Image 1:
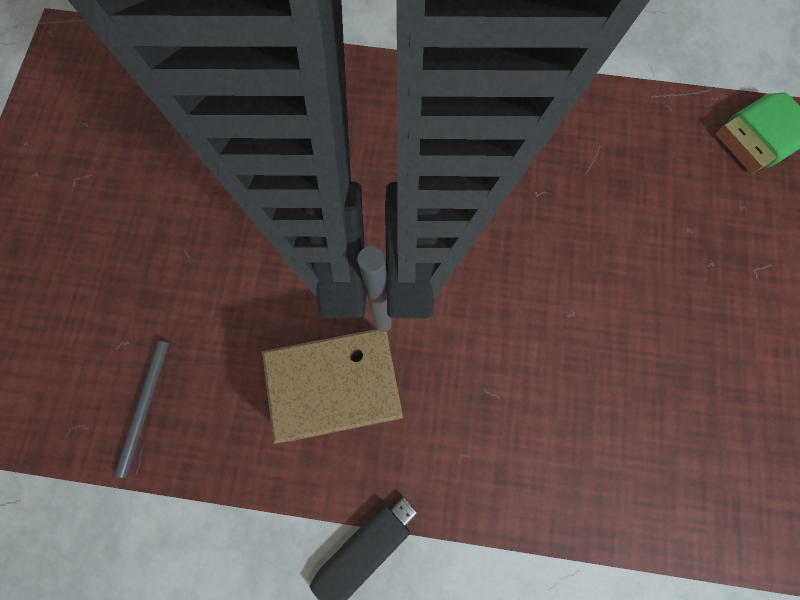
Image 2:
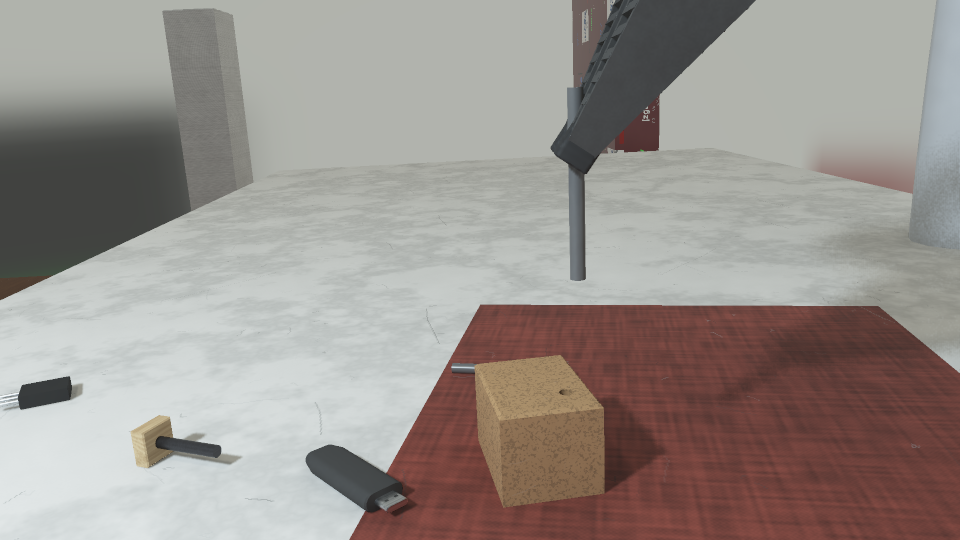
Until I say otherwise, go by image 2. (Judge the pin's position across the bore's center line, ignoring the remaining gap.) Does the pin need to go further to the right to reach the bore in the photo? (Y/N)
N

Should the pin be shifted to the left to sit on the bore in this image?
Yes

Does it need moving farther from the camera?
Yes.

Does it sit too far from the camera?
No.
